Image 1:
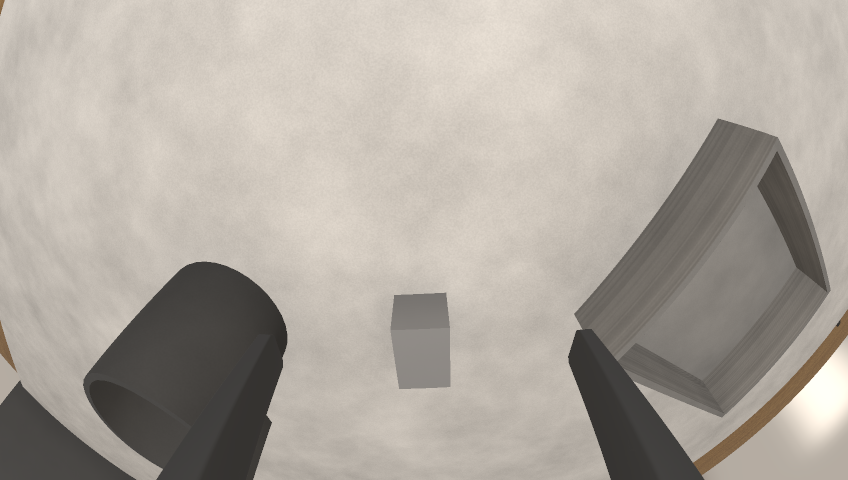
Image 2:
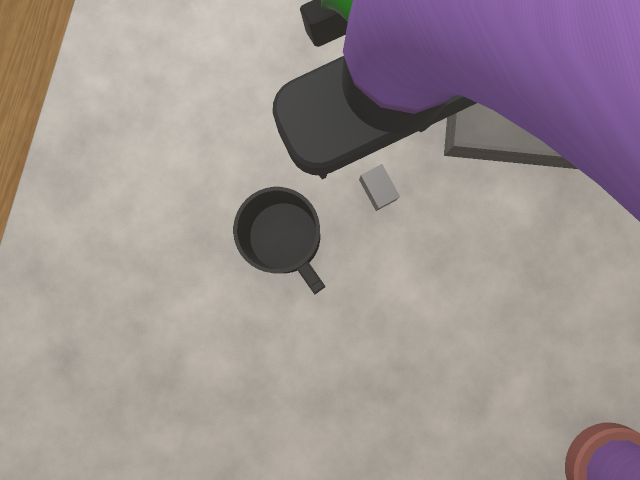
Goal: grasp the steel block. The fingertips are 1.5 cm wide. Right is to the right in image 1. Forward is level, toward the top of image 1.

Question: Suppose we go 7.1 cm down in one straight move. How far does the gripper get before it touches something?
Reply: About 5.5 cm
